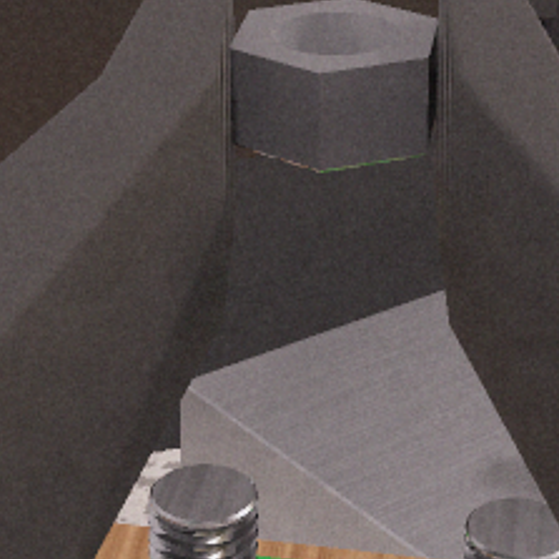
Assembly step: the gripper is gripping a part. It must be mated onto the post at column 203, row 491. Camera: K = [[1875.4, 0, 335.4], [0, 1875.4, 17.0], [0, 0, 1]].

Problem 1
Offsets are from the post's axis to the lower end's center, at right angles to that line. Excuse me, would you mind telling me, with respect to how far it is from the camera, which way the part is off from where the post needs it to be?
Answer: Too far from the camera
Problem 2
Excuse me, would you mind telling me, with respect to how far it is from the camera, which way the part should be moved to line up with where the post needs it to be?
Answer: Nearer the camera
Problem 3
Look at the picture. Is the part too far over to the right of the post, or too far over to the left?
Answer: right
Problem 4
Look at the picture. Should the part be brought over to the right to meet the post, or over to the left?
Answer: left
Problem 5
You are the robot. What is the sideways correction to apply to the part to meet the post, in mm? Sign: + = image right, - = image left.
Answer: -11 mm
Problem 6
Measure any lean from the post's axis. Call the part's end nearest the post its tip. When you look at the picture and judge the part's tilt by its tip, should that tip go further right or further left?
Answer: The tip should go further left.
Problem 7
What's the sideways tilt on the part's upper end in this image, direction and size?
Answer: Left, 2°
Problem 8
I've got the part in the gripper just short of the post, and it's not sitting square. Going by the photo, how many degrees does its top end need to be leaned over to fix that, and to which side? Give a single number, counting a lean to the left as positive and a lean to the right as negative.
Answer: -2°
